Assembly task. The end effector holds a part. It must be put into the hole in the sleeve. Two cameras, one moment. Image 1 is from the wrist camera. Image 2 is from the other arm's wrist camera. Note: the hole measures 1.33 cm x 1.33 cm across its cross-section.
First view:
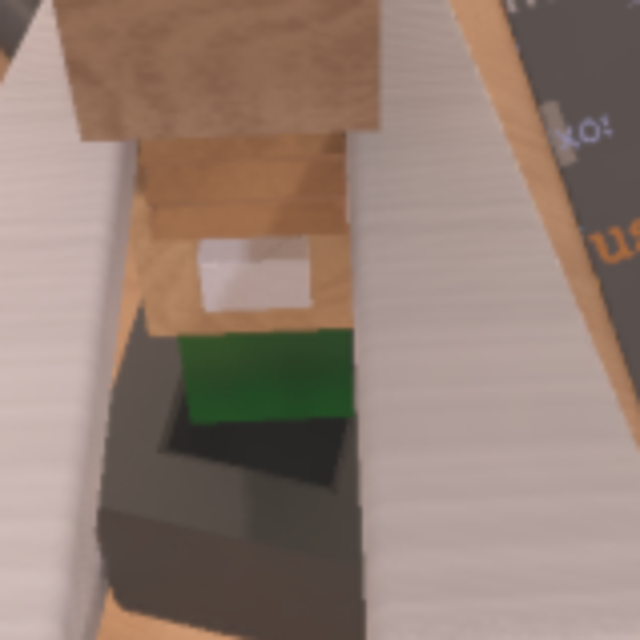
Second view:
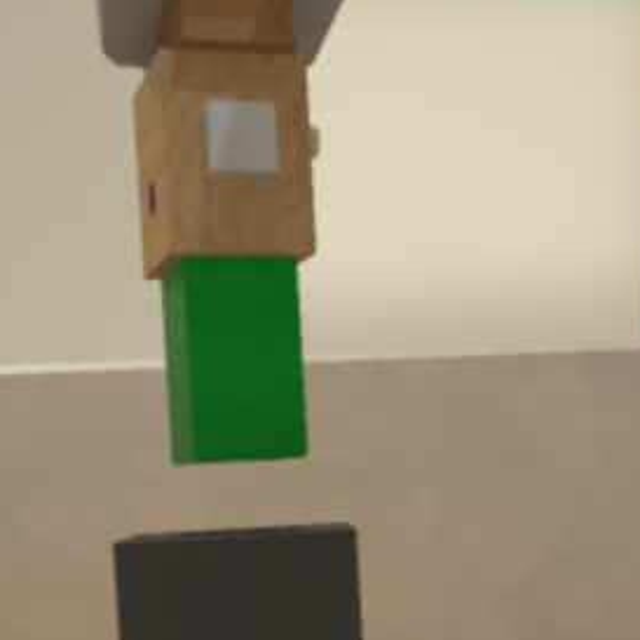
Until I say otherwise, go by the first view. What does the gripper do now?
Turn the part 16 degrees clockwise, as seen from its rear end. Then guide it straight in.
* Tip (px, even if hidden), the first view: [272, 345]
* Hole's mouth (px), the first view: [270, 385]
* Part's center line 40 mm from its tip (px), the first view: [249, 76]
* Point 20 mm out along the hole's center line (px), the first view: [260, 272]
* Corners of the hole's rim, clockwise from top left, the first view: [212, 290], [371, 325], [331, 485], [165, 447]
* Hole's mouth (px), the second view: [238, 531]
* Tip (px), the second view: [238, 461]
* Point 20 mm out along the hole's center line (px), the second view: [227, 344]
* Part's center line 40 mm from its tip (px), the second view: [216, 82]
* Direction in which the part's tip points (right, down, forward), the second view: [0.05, 1.00, 0.05]
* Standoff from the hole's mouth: 7.5 mm
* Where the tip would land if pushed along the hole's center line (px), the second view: [242, 531]
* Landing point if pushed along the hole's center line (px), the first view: [275, 385]

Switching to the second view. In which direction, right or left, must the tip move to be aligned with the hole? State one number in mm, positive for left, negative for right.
0.4
